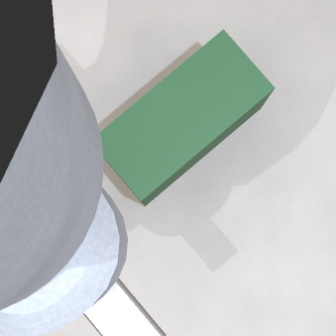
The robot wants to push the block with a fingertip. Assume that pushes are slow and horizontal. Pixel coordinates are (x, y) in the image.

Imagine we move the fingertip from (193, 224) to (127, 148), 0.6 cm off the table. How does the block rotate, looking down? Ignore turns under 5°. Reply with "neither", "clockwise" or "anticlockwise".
clockwise
